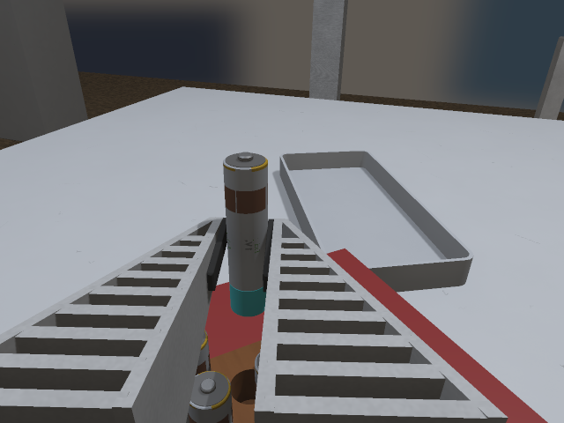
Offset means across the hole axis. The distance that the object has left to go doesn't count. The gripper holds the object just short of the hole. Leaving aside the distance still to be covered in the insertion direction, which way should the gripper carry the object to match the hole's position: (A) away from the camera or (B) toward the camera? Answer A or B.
B
